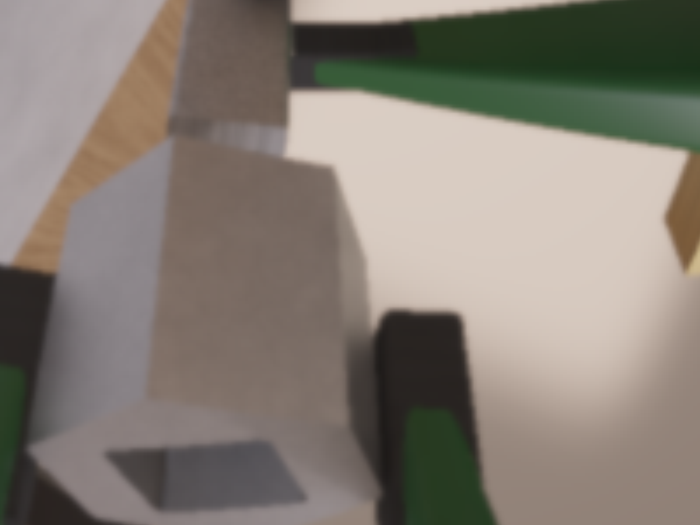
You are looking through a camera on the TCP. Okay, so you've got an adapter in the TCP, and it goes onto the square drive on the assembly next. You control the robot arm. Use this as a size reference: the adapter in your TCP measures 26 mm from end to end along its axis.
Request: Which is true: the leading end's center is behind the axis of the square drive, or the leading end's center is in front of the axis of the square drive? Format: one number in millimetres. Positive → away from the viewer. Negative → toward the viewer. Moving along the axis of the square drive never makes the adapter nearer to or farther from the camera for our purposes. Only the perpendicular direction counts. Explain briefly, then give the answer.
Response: Leading end at (221, 232), square drive at (223, 163)
Gap along the axis ≈ 13.2 mm
Pushed straight on, it lands at (230, 136)
Its miss has a component of 27.4 px toward the viewer
Scale that way ≈ 6.52 px/mm
Offset = 27.4 / 6.52 = 4.2 mm
Answer: -4.2

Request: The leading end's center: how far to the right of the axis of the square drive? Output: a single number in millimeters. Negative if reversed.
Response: 0.4

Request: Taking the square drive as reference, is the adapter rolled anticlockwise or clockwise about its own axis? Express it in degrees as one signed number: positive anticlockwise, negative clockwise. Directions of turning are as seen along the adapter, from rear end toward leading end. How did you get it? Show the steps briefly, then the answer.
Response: Across its leading end, its midline runs from (99, 247) to (351, 212)
Matched to the square drive, that would run from (90, 218) to (352, 241)
So it's rolled about 21° anticlockwise
Answer: 21

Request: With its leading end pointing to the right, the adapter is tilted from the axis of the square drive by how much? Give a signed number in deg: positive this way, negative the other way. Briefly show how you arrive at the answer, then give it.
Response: Leading end at (221, 232)
20 mm back along its center line: (212, 416)
If it were straight, that would be at (205, 412)
The difference has a component of 6.6 px to the right
At about 12.45 px/mm, that's 6.6 / 12.45 = 0.5 mm
Its rear end leans asin(0.5 / 20) = 1° that way, so its leading end points to the left
Answer: -1
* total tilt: 2°
